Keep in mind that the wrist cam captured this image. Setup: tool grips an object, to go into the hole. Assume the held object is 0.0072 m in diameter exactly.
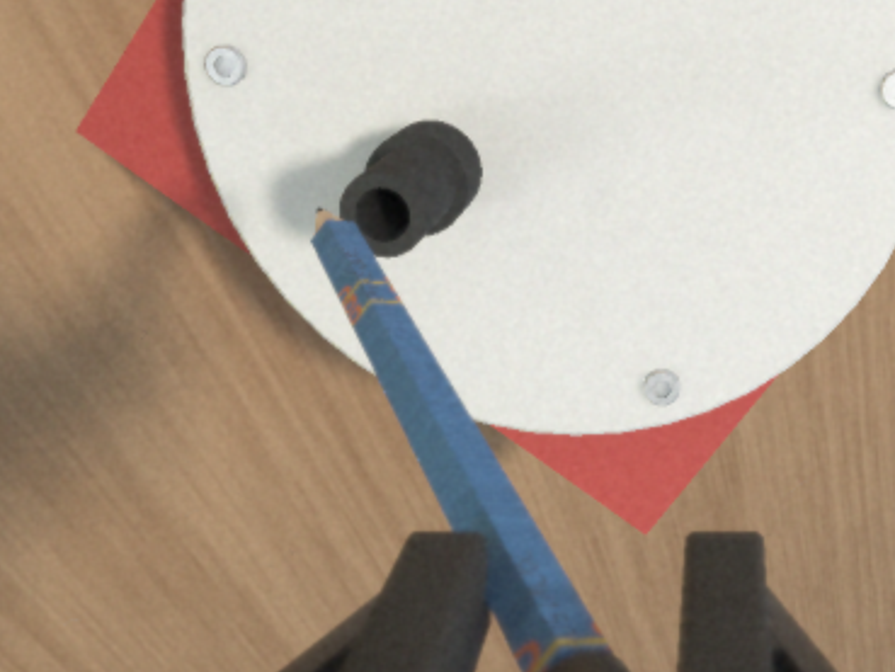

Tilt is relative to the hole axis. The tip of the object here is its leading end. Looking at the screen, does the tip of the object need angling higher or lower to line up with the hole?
Lower
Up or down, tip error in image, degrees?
Up 4.9°
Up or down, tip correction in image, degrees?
Down 4.9°
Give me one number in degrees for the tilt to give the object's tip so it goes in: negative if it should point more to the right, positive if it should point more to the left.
-21.5°
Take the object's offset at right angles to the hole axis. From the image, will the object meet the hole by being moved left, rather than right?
No
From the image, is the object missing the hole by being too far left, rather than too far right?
Yes
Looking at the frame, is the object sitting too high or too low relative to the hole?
Too high
